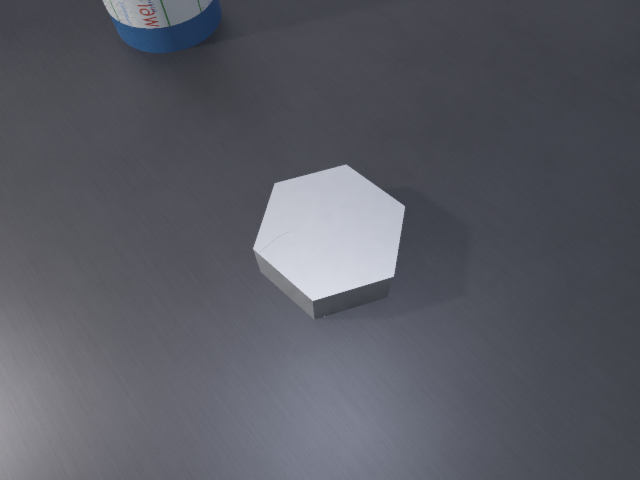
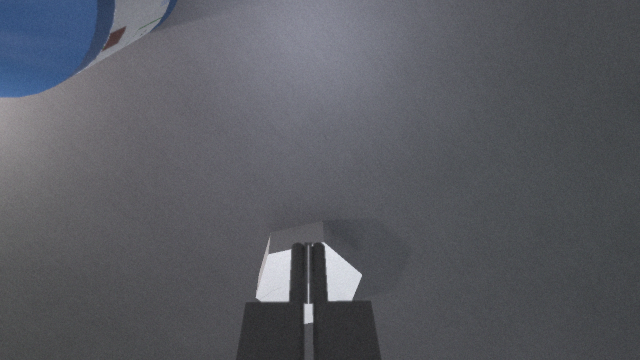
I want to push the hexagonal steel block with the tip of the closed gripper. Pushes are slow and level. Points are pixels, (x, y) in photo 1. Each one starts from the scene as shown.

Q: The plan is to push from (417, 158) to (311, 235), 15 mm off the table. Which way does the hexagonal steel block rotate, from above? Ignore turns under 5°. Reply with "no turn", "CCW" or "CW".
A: CCW

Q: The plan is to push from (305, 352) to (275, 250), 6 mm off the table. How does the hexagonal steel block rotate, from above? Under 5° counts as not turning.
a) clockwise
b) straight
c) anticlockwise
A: a

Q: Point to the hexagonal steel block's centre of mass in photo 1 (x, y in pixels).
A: (330, 240)

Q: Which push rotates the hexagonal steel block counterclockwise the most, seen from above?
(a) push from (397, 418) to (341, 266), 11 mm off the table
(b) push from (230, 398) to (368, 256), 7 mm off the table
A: (b)

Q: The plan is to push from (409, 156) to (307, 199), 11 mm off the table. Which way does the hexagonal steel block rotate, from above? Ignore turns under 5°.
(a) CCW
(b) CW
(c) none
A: a

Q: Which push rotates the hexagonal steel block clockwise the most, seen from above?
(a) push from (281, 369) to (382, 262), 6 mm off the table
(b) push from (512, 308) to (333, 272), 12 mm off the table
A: (b)
